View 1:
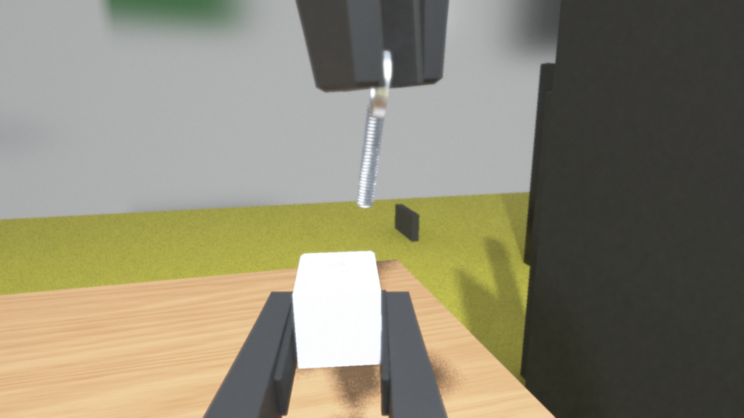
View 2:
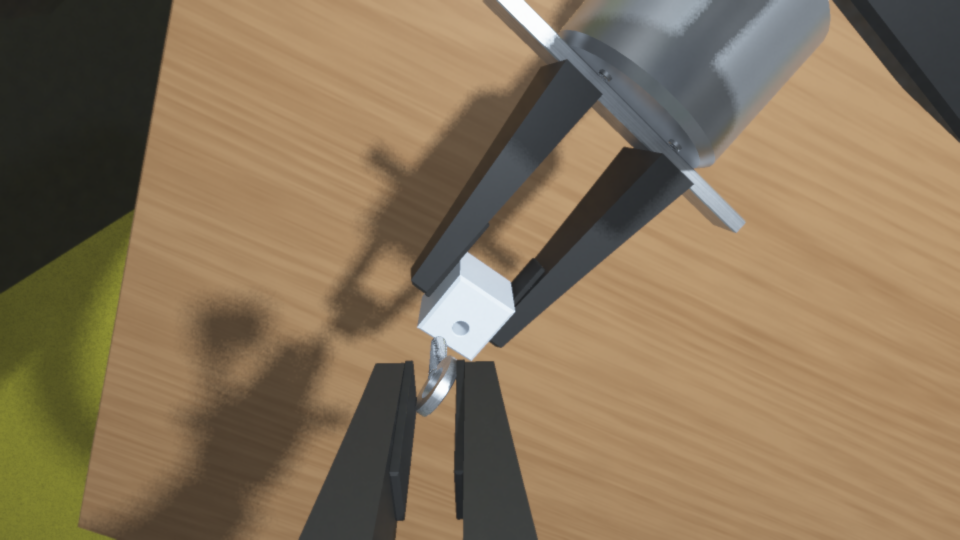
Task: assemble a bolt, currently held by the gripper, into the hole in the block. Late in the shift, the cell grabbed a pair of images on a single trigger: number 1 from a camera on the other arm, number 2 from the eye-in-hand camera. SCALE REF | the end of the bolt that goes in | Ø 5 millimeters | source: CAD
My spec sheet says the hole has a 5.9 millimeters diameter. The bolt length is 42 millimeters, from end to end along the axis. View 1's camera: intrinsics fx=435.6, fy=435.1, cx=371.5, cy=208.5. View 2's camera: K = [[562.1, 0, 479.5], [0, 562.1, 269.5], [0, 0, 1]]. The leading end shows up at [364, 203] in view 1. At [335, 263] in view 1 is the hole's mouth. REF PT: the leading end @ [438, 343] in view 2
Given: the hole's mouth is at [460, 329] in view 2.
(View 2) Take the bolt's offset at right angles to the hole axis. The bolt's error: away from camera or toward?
Toward the camera.

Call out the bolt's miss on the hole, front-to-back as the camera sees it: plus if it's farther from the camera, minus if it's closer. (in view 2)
-5.9 mm

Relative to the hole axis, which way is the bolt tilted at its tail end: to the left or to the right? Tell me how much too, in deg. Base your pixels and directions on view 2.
Right, 1°

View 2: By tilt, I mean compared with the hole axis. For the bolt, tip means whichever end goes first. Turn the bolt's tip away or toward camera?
toward

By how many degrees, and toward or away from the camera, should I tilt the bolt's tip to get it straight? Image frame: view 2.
14 degrees, toward the camera.

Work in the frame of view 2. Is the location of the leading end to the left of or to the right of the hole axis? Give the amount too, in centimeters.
Left, 0.68 cm

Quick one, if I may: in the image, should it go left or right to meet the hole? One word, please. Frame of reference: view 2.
right
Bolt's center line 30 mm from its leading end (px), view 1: [377, 101]
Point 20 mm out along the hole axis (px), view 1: [333, 200]
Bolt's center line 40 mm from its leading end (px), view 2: [436, 395]
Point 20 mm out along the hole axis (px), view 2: [459, 361]
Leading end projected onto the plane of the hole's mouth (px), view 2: [441, 313]
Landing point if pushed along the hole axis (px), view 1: [365, 264]

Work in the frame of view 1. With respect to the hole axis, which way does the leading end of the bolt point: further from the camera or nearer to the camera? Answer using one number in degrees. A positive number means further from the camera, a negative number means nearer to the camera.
13

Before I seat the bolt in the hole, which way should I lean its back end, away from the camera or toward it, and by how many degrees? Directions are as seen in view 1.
Away from the camera, by 13 degrees.
